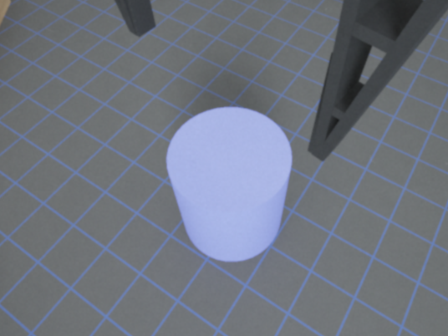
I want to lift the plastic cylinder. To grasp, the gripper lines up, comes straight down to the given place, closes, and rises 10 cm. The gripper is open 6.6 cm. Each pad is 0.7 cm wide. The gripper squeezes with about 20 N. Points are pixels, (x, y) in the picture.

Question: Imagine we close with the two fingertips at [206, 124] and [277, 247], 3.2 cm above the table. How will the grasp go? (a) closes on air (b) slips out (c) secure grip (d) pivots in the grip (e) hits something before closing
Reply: c
